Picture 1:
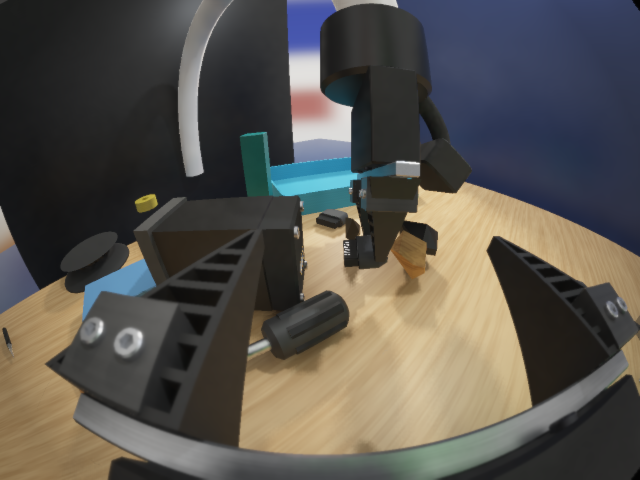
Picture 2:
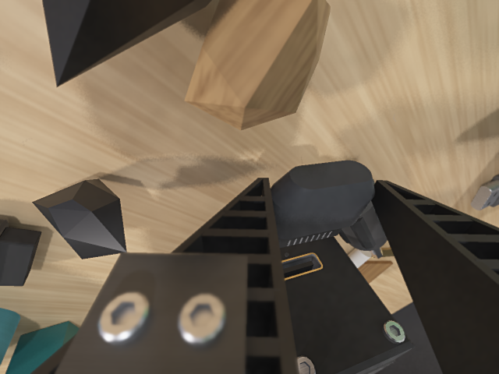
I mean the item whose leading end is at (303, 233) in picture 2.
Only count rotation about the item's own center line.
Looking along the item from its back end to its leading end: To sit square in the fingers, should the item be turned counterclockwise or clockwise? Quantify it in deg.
17° clockwise
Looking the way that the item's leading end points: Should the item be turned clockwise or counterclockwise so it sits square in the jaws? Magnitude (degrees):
17° clockwise
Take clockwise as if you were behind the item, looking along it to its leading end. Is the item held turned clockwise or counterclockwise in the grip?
counterclockwise
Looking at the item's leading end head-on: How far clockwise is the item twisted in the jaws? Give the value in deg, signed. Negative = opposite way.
17
